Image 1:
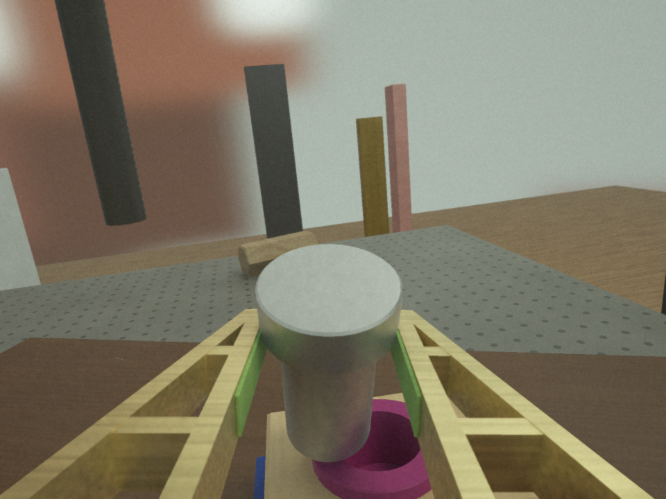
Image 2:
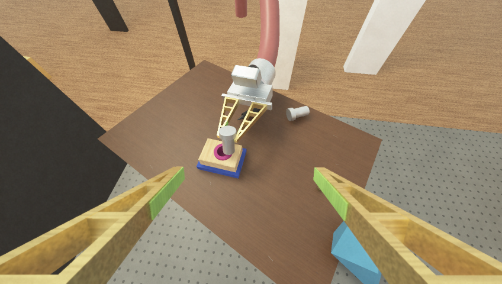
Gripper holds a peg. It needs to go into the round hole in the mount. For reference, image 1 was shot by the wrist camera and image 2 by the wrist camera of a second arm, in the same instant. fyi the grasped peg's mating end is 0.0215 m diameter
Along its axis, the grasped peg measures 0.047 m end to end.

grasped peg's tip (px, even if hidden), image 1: (328, 427)
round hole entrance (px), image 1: (377, 438)
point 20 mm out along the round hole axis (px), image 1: (372, 370)
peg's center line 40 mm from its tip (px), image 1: (329, 309)
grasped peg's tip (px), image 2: (229, 151)
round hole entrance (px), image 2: (223, 151)
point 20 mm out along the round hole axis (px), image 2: (221, 145)
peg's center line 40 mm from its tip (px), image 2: (227, 133)
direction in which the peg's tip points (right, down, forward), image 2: [-0.02, 0.78, 0.62]
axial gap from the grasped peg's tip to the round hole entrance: 0.0048 m
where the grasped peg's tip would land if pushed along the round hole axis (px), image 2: (229, 153)
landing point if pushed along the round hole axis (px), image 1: (329, 442)
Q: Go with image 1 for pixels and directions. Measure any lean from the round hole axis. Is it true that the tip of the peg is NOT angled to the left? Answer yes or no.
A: no
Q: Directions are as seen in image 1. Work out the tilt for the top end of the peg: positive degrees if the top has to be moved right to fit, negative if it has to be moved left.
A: -5.2°
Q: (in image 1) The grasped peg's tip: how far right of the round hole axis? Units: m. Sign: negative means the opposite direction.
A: -0.0125
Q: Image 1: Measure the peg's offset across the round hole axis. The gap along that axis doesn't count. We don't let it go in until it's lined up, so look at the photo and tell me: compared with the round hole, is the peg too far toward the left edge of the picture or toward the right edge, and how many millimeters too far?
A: Toward the left edge, 12.5 mm
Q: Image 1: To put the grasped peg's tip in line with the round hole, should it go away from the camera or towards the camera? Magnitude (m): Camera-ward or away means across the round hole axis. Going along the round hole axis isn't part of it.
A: away, 0.0001 m
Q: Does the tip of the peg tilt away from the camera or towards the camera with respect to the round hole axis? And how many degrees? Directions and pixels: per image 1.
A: away, 18.0 degrees
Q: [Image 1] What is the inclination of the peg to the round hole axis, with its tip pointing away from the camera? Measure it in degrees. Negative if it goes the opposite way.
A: 18.0
